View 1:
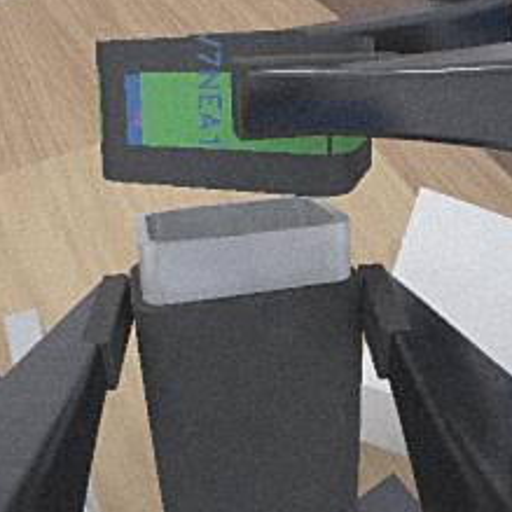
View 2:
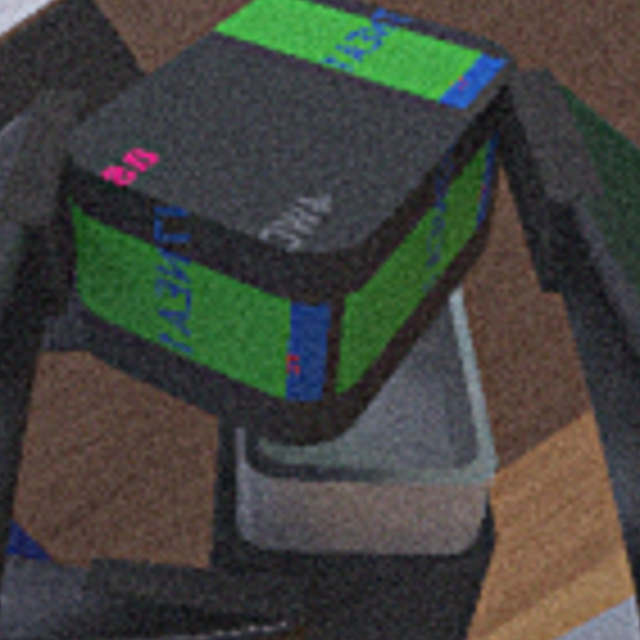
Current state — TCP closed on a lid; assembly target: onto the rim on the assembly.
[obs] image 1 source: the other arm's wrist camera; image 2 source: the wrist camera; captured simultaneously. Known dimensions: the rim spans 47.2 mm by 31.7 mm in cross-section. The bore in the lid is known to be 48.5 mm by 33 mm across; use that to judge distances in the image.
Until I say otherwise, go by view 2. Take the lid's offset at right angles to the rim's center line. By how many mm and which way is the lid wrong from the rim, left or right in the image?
10 mm left
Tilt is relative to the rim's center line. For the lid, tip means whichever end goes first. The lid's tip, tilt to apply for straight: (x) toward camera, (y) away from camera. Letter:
x
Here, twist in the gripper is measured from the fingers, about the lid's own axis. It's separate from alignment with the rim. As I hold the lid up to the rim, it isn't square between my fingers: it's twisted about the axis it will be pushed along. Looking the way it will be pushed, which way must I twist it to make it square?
Counterclockwise
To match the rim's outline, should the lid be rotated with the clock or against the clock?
against
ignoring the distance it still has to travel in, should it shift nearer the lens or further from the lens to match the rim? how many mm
further from the lens, 1 mm
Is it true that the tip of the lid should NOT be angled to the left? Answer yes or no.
no
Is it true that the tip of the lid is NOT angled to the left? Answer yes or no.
yes
